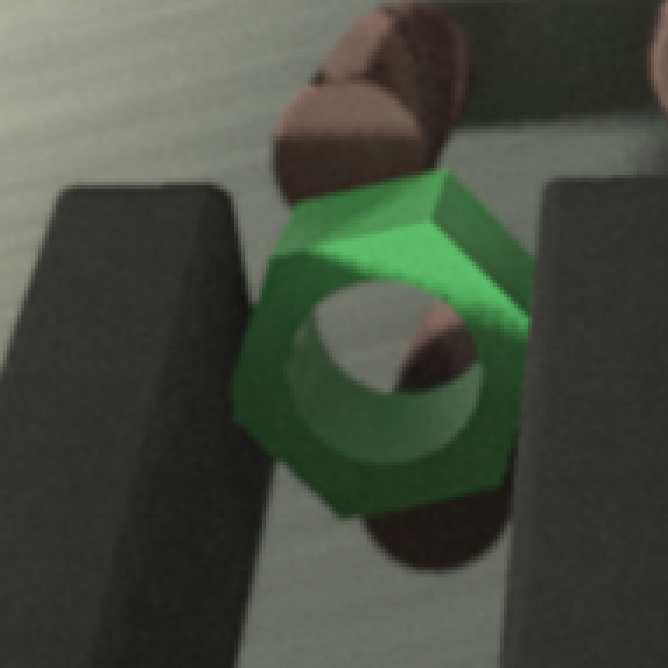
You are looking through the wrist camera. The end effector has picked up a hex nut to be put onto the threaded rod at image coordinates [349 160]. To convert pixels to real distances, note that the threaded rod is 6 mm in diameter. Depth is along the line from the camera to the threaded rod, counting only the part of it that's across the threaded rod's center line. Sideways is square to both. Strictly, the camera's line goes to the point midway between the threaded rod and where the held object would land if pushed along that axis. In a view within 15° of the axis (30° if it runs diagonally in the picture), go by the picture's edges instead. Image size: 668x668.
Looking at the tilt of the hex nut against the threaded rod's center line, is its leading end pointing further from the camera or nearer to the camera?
Nearer

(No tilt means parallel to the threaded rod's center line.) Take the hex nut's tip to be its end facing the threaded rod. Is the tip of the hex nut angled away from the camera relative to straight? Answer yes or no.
no

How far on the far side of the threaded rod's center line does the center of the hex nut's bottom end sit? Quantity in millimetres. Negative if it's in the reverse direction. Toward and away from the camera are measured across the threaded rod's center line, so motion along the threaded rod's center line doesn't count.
+3.7

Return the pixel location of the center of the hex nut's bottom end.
(406, 309)

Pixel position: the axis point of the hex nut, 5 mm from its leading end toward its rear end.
(385, 371)

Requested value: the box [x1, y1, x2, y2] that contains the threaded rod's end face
[270, 81, 429, 240]

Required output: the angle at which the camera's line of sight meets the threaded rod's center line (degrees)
18°

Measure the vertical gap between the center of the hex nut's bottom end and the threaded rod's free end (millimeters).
0.6 mm

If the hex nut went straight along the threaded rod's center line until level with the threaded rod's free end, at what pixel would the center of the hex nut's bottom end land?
(408, 303)
